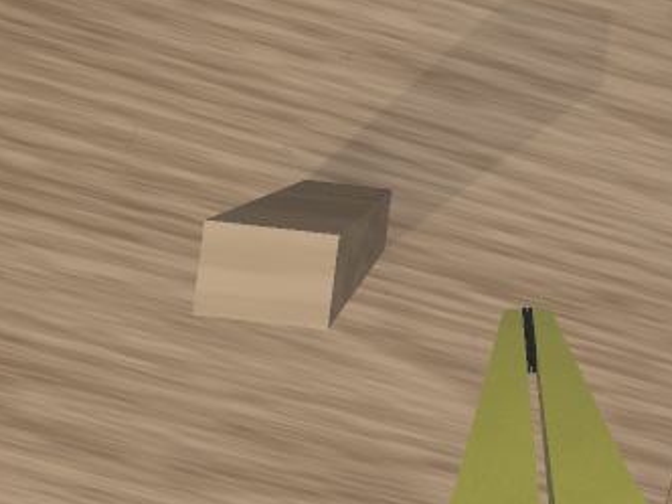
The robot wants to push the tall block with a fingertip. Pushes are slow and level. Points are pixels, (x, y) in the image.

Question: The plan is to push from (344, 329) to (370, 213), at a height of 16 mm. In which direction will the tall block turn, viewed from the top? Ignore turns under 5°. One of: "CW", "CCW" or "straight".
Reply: CCW
